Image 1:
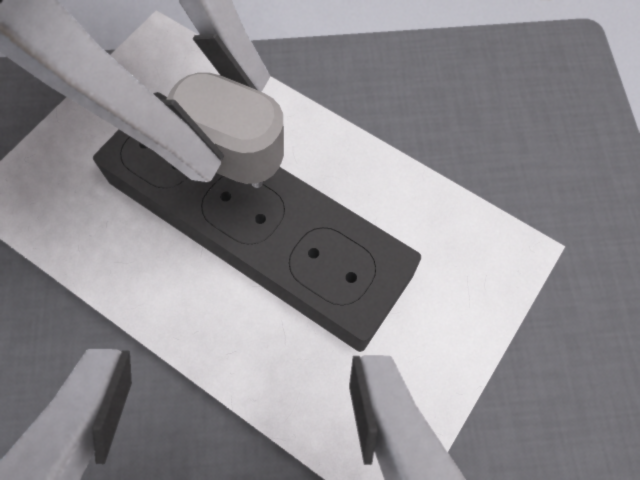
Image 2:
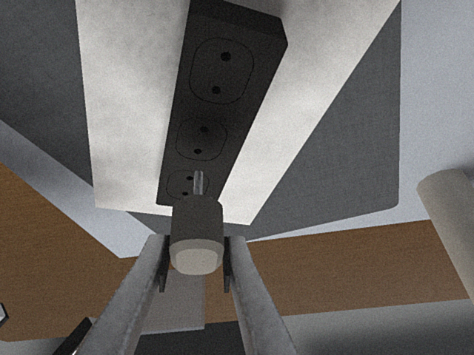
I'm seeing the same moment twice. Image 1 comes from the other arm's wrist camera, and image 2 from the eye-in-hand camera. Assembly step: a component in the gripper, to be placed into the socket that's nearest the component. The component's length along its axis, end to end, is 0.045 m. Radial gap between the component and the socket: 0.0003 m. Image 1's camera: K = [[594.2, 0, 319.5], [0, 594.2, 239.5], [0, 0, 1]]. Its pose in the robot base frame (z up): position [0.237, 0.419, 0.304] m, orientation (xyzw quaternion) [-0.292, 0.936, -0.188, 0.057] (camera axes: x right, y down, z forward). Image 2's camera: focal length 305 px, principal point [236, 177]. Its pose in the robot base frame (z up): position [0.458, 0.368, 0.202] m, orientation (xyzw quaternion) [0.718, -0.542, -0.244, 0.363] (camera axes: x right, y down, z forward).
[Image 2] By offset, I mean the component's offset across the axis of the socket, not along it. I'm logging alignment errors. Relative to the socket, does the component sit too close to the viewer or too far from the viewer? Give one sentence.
It sits too far from the viewer.

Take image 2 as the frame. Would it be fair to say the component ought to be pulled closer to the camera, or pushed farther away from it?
pulled

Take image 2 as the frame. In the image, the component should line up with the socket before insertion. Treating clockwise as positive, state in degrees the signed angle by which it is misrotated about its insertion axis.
-11°

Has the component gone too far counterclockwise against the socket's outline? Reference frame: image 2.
Yes

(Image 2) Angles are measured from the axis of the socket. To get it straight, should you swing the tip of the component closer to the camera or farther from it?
farther

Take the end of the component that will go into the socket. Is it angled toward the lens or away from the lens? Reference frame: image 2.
Toward the lens

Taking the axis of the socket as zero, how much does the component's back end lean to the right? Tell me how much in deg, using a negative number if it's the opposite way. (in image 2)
+1

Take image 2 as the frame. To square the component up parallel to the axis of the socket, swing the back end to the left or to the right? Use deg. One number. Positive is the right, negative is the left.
-1
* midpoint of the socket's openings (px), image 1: [242, 207]
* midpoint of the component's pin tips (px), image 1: [235, 174]
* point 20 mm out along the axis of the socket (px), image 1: [237, 186]
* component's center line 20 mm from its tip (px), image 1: [230, 146]
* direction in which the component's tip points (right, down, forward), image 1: [-0.05, 0.38, 0.92]
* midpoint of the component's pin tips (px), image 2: [198, 182]
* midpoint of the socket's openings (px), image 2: [200, 140]
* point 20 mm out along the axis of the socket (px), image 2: [199, 166]
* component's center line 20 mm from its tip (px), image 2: [197, 215]
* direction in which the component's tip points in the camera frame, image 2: [-0.06, -0.81, 0.58]
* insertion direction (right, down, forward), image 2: [-0.04, -0.79, 0.62]
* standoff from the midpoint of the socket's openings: 31.0 mm
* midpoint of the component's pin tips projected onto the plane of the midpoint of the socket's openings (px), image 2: [200, 141]
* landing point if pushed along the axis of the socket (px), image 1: [244, 208]
